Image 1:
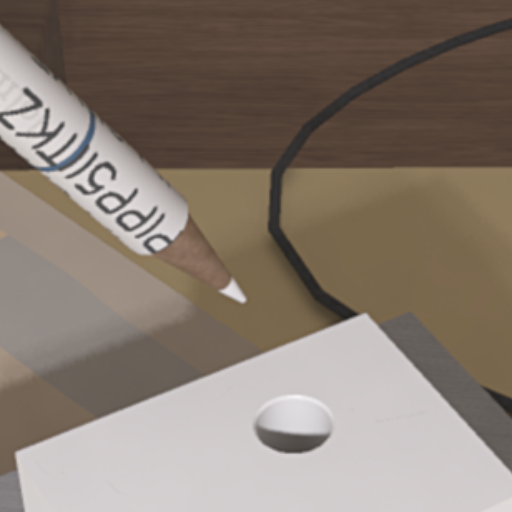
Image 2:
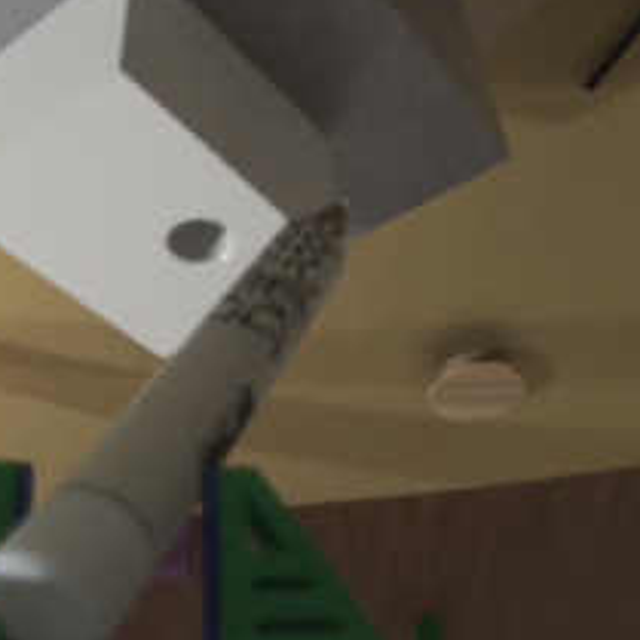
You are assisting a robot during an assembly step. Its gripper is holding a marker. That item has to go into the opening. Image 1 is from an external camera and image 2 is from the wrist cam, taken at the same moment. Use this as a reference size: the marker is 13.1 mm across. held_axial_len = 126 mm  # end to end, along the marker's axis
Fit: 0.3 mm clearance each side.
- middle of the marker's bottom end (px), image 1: [243, 299]
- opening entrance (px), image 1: [293, 424]
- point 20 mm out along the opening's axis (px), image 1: [293, 341]
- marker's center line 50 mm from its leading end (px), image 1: [88, 160]
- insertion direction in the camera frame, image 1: [-0.05, 0.74, 0.67]
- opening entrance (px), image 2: [200, 242]
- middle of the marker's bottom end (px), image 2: [345, 201]
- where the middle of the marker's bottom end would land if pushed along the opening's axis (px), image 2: [344, 194]
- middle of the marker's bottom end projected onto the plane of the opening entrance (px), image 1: [243, 306]

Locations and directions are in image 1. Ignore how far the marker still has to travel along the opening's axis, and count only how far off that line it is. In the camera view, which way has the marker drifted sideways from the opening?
To the left

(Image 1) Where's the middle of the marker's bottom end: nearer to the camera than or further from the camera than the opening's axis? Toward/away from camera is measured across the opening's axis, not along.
further

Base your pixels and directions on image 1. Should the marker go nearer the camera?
Yes

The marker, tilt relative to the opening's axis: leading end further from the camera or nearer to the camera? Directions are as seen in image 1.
further

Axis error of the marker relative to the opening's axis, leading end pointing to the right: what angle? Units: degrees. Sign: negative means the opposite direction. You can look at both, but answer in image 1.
30

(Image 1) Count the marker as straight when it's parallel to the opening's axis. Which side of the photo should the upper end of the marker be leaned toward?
The right.

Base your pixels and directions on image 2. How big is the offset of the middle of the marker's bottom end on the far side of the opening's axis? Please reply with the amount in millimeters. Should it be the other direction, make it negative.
-12.4

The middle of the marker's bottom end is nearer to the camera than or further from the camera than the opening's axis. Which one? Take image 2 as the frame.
nearer

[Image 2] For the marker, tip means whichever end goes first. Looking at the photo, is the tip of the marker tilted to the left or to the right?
To the right.
